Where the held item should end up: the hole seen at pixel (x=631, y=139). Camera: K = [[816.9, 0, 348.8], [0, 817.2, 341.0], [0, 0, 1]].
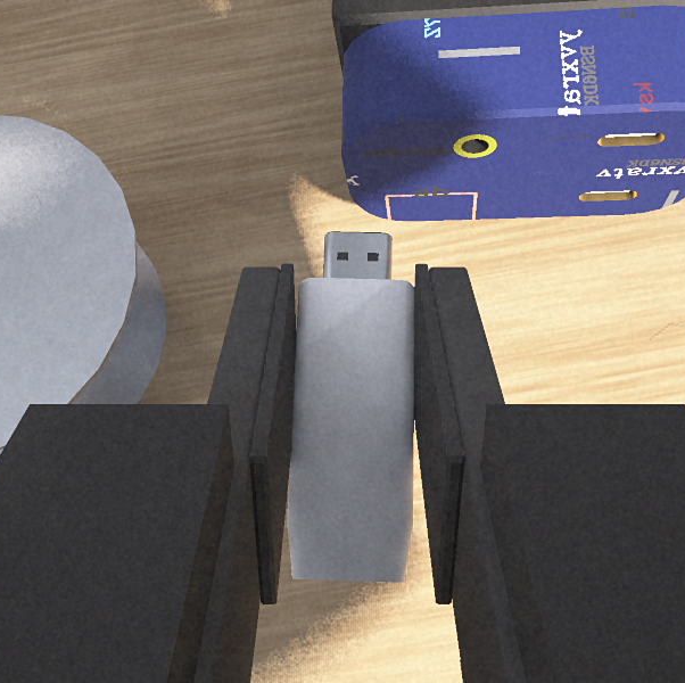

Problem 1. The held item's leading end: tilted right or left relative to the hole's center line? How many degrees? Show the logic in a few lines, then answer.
Leading end at (358, 235)
30 mm back along its center line: (351, 481)
If it were straight, that would be at (354, 480)
The difference has a component of 5.0 px left
At about 8.77 px/mm, that's 5.0 / 8.77 = 0.6 mm
Its rear end leans asin(0.6 / 30) = 1° that way, so its leading end points right
Final answer: Right, 1°
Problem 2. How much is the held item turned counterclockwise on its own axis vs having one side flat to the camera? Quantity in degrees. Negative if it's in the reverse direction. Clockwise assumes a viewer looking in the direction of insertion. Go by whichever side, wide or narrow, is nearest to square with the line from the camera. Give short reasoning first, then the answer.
Across its leading end, its midline runs from (325, 234) to (391, 236)
Square to the camera, that would run from (325, 234) to (391, 236)
So it's rolled about 0°
Final answer: 0
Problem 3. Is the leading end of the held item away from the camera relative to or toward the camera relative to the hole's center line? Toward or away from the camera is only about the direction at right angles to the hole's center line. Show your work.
Leading end at (358, 235), hole at (631, 139)
Gap along the axis ≈ 18.0 mm
Pushed straight in, it lands at (360, 108)
Its miss has a component of 56.7 px toward the camera
Scale that way ≈ 4.15 px/mm
Offset = 56.7 / 4.15 = 13.7 mm
Final answer: Toward
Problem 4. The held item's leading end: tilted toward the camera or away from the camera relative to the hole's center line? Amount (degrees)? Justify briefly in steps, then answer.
Leading end at (358, 235)
30 mm back along its center line: (351, 481)
If it were straight, that would be at (354, 480)
The difference has a component of 1.8 px away from the camera
At about 2.14 px/mm, that's 1.8 / 2.14 = 0.8 mm
Its rear end leans asin(0.8 / 30) = 2° that way, so its leading end points toward the camera
Final answer: Toward, 2°
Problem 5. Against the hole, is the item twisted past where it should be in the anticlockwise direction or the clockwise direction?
clockwise
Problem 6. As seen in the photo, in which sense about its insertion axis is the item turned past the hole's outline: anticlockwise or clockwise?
clockwise
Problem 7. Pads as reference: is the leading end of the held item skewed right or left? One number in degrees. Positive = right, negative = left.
+2
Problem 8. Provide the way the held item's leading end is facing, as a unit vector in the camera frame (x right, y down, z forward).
[0.03, -0.96, 0.28]
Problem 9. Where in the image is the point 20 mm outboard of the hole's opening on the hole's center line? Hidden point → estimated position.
(644, 275)
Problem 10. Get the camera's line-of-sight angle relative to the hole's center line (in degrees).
60°
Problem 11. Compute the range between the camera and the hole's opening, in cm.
12.1 cm
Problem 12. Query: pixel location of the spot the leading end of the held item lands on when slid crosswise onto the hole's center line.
(643, 261)
